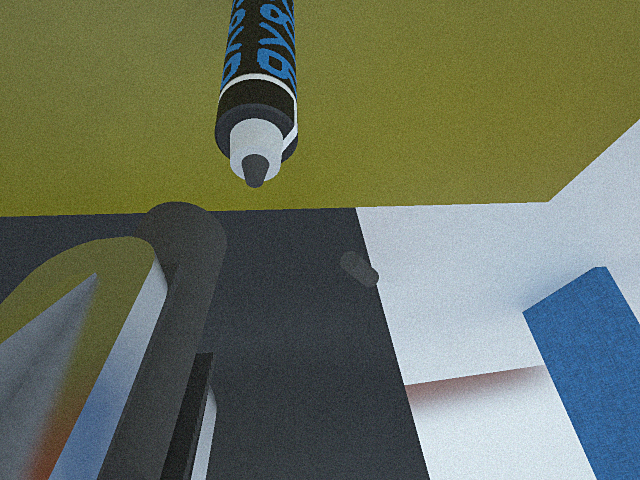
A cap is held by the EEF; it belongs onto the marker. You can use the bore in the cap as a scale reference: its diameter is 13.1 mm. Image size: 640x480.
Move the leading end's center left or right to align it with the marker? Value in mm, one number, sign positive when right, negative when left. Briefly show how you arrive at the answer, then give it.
Leading end at (184, 238), marker at (254, 181)
Gap along the axis ≈ 13.1 mm
Pushed straight on, it lands at (192, 187)
Its miss has a component of 61.1 px left
Scale that way ≈ 4.92 px/mm
Offset = 61.1 / 4.92 = 12.4 mm
So: 12.4
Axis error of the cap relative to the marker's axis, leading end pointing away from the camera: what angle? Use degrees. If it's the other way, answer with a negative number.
19
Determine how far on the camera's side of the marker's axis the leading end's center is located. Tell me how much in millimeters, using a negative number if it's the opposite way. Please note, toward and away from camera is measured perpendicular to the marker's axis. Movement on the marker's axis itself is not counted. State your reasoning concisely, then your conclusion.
Leading end at (184, 238), marker at (254, 181)
Gap along the axis ≈ 13.1 mm
Pushed straight on, it lands at (192, 187)
Its miss has a component of 13.8 px farther from the camera
Scale that way ≈ 3.28 px/mm
Offset = 13.8 / 3.28 = 4.2 mm
So: -4.2
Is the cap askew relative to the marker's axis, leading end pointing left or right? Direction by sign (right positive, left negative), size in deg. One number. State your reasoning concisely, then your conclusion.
Leading end at (184, 238)
10 mm back along its center line: (169, 270)
If it were straight, that would be at (176, 283)
The difference has a component of 7.1 px left
At about 5.99 px/mm, that's 7.1 / 5.99 = 1.2 mm
Its tail end leans asin(1.2 / 10) = 7° that way, so its leading end points right
So: 7
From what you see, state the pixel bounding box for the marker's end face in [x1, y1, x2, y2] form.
[245, 175, 263, 187]
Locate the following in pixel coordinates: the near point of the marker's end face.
(255, 175)
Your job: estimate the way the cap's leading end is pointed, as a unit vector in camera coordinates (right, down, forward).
[0.00, -0.56, 0.83]
